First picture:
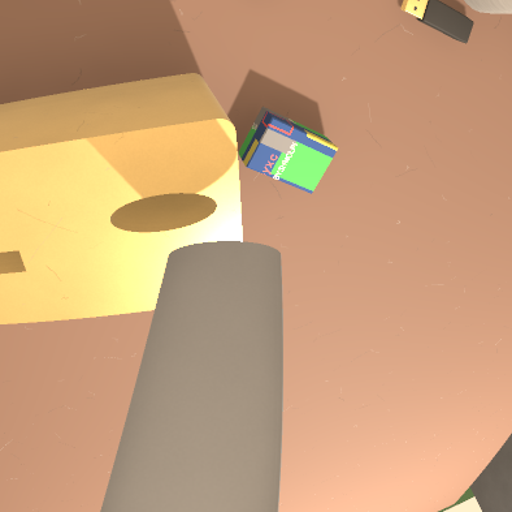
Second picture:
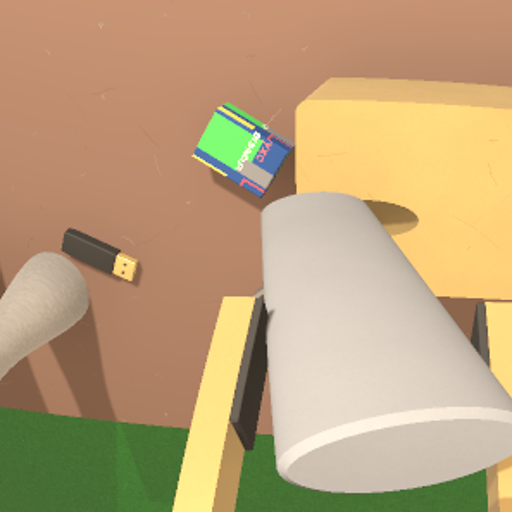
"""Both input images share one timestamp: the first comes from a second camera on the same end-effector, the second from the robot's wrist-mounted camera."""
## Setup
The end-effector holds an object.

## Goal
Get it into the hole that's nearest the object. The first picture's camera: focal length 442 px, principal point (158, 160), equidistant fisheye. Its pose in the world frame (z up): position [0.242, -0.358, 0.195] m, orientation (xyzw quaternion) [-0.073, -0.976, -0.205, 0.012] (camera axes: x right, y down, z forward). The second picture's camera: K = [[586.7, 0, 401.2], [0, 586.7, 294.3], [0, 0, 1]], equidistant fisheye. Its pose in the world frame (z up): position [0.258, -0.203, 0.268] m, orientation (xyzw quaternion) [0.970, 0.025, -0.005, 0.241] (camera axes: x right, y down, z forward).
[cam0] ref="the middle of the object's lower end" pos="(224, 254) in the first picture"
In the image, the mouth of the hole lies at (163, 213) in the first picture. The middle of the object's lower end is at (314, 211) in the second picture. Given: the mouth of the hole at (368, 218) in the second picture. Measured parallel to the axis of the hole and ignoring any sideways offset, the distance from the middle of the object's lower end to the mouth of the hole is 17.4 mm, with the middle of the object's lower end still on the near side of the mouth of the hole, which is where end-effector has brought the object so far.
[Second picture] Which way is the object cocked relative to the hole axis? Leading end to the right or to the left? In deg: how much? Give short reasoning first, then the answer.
Leading end at (314, 211)
50 mm back along its center line: (332, 257)
If it were straight, that would be at (284, 275)
The difference has a component of 40.2 px to the right
At about 3.79 px/mm, that's 40.2 / 3.79 = 10.6 mm
Its rear end leans asin(10.6 / 50) = 12° that way, so its leading end points to the left
Final answer: 12° left
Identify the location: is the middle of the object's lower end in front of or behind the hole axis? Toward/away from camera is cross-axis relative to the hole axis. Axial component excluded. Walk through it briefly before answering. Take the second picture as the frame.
The second picture: leading end at (314, 211), hole at (368, 218)
The first picture: leading end at (224, 254), hole at (163, 213)
Let g be the gap along the axis, d the offset away from the second picture's camera, and s the offset to the right in the second picture
s ≈ -19.2 mm
In the second picture it looks 1.2 mm out along the axis: 0.36 g + 0.93 d + 0.11 s = 1.2
In the first picture it looks 15.8 mm out along the axis: 0.51 g - 0.83 d - 0.23 s = 15.8
Solving: g = 17.3 mm, d = -3.1 mm
Final answer: In front
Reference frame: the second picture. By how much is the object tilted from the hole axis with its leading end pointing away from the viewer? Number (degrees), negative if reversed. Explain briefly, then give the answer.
Leading end at (314, 211)
50 mm back along its center line: (332, 257)
If it were straight, that would be at (284, 275)
The difference has a component of 28.0 px toward the viewer
At about 3.4 px/mm, that's 28.0 / 3.4 = 8.2 mm
Its rear end leans asin(8.2 / 50) = 9° that way, so its leading end points away from the viewer
Final answer: 9
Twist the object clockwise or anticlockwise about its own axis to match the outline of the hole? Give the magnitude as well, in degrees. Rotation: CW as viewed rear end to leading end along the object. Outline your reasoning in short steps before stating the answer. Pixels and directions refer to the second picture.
Across its leading end, its midline runs from (266, 214) to (362, 207)
Matched to the hole, that would run from (265, 213) to (362, 209)
So it's rolled about 2° anticlockwise
Final answer: 2° clockwise
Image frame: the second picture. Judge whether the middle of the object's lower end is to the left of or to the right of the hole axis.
Left
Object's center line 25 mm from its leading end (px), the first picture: (217, 314)
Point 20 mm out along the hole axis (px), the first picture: (167, 246)
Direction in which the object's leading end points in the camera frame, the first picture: [0.18, -0.51, 0.84]
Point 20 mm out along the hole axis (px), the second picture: (364, 239)
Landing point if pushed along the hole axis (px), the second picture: (321, 195)
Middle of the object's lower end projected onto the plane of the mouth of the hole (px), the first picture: (215, 226)
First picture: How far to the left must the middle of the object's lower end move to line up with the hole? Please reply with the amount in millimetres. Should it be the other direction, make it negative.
16.7
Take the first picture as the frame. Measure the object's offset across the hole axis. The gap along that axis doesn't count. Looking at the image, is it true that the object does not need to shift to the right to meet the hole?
Yes
